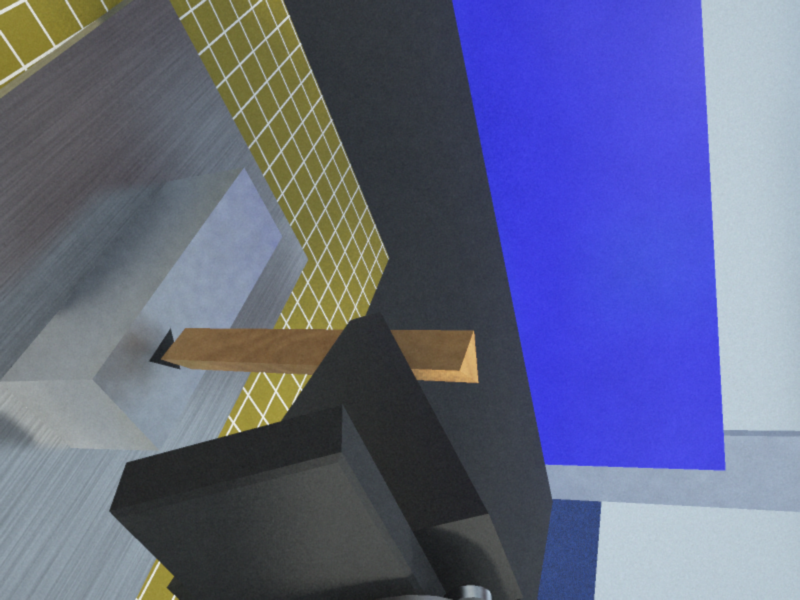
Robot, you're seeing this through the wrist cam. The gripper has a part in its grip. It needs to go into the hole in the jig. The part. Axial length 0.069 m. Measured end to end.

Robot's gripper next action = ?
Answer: Tilt the part's tail end 3° toward the top of the picture and 3° away from the viewer, pivoting on its tip. Turn it 3° anticlockwise, as seen from its tail end. Then push it straight in.
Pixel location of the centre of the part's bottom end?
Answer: (179, 352)
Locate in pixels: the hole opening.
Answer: (167, 352)
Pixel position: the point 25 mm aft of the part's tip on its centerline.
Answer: (269, 354)
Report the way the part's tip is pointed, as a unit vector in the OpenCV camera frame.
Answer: [-0.89, 0.02, 0.46]
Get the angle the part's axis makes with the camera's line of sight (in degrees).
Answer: 45°
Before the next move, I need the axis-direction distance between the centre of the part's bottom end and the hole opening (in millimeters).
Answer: 3.6 mm
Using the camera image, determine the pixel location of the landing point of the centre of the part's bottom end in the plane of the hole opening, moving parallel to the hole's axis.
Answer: (167, 352)
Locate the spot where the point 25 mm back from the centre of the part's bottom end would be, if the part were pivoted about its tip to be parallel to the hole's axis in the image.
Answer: (273, 347)
